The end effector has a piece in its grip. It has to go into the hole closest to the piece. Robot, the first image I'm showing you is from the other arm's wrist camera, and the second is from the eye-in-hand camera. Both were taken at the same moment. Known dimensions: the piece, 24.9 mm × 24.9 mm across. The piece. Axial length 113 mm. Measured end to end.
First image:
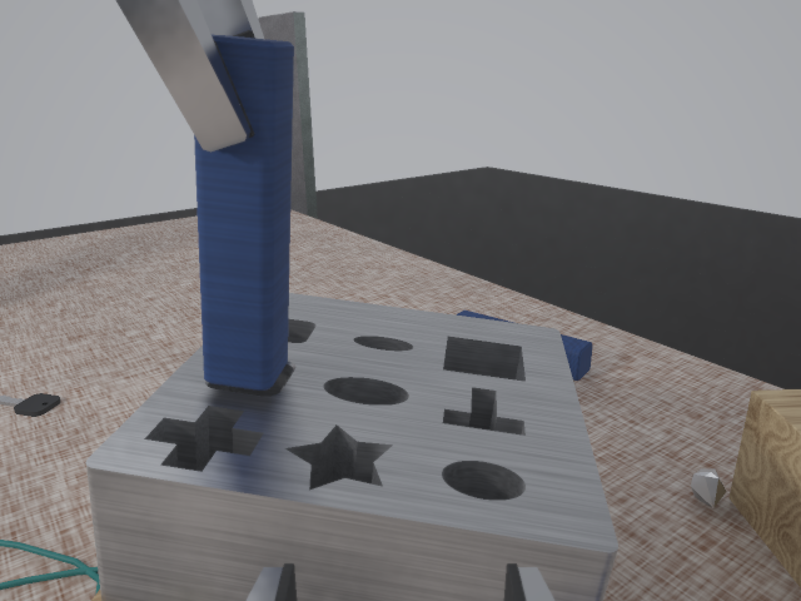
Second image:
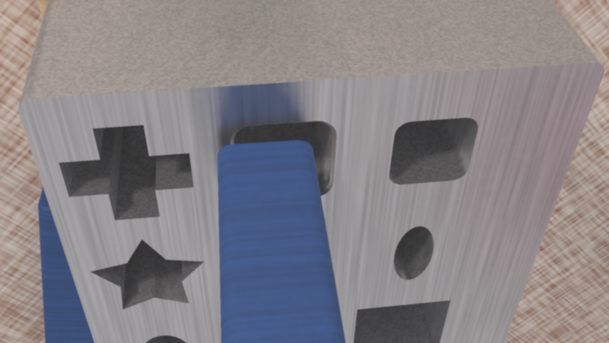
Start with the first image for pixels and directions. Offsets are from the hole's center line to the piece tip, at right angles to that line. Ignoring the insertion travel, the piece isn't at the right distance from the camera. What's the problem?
It's too close to the camera.
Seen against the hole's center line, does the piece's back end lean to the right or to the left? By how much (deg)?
0°
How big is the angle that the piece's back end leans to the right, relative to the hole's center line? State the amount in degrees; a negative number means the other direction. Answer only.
0
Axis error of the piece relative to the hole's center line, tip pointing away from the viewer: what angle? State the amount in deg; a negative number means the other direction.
1
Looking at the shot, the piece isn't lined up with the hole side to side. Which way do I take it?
Right
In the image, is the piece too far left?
Yes
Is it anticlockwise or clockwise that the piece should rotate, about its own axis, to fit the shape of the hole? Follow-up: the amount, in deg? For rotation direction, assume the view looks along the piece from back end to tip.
0°
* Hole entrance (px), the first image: (252, 374)
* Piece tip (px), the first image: (247, 371)
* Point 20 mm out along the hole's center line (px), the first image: (252, 325)
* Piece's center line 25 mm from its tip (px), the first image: (246, 309)
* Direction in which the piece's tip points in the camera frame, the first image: [-0.09, 0.92, 0.39]
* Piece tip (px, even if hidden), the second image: (266, 174)
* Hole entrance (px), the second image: (283, 163)
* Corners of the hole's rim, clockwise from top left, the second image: (232, 129), (333, 122), (329, 194), (237, 201)
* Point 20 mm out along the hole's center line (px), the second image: (292, 216)
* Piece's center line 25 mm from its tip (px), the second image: (272, 244)
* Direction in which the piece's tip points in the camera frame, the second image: [-0.10, -0.68, 0.73]
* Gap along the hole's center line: 3.7 mm
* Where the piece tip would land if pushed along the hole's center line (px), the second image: (264, 165)
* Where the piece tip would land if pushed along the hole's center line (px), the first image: (247, 380)
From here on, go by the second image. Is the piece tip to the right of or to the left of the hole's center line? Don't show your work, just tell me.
Left
